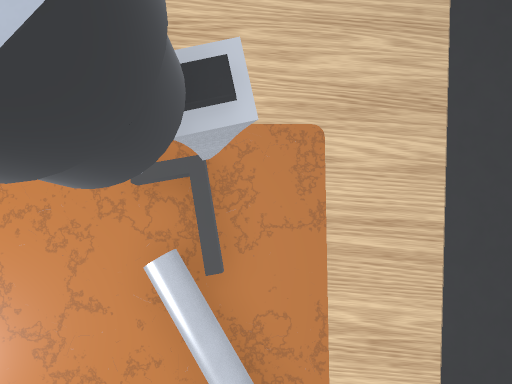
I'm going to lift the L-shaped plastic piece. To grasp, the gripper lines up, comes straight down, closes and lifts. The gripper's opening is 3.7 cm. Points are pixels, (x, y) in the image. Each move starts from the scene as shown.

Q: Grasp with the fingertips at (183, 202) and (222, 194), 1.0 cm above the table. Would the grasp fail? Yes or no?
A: No

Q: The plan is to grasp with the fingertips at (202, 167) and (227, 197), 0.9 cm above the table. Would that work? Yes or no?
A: No

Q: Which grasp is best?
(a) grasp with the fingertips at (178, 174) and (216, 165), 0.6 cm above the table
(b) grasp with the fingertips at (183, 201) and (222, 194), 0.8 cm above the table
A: (b)
